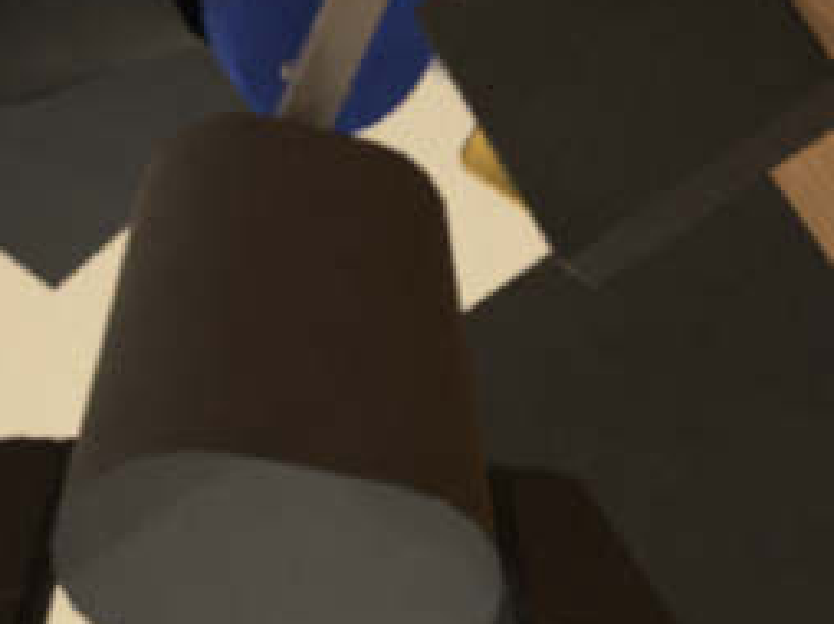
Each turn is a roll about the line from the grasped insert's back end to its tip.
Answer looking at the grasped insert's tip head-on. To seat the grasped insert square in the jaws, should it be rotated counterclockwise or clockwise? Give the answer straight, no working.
Clockwise
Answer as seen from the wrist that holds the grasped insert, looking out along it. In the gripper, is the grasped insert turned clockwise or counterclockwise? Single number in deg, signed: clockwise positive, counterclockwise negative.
+10
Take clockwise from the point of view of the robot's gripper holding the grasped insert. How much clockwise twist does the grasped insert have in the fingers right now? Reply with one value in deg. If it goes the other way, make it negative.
+10
